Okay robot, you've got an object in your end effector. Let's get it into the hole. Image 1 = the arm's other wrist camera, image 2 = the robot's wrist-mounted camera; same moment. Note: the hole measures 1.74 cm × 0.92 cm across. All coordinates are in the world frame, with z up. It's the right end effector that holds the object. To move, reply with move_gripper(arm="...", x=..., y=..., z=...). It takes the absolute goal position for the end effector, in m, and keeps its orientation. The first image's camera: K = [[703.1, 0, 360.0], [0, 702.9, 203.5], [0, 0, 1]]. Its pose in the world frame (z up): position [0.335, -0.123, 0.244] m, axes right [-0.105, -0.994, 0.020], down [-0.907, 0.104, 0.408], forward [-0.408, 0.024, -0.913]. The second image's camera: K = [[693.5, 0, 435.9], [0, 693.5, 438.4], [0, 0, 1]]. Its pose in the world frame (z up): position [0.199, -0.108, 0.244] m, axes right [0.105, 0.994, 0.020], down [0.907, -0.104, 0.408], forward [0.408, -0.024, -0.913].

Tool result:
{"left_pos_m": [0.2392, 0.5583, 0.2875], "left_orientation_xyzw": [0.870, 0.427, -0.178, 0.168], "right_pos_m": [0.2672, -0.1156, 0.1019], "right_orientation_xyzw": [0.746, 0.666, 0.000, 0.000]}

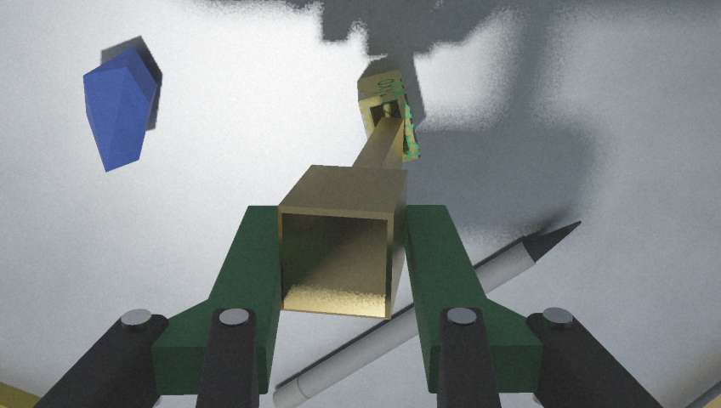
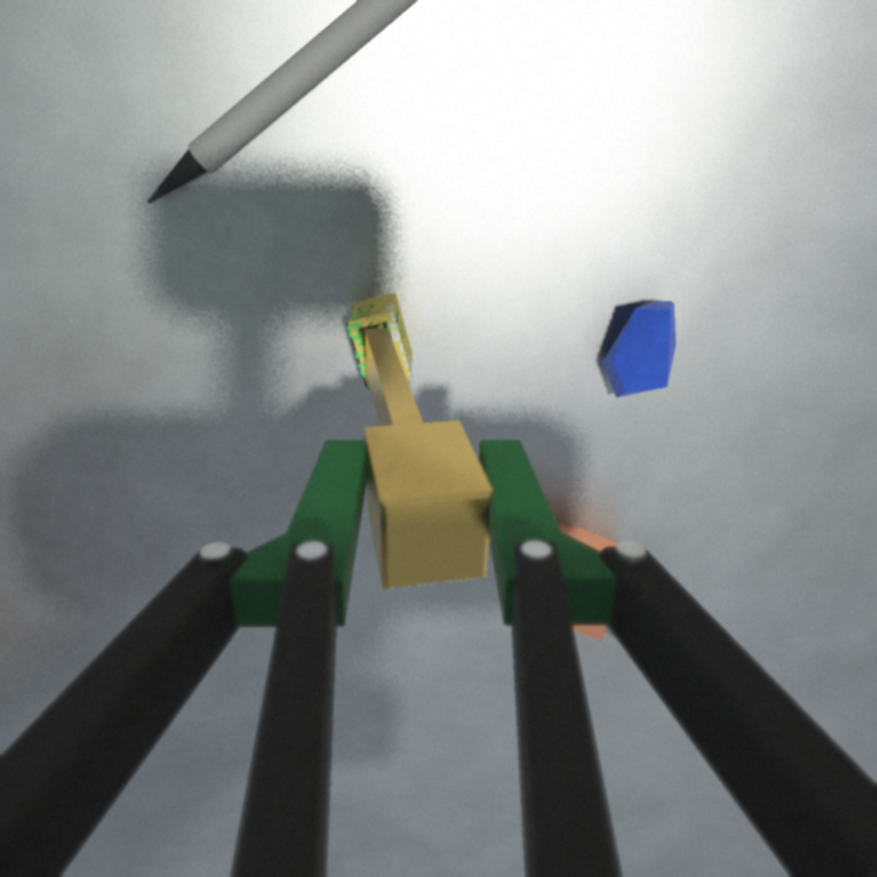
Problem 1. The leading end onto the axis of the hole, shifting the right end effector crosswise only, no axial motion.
move_gripper(arm="right", x=0.2693, y=-0.1152, z=0.1019)
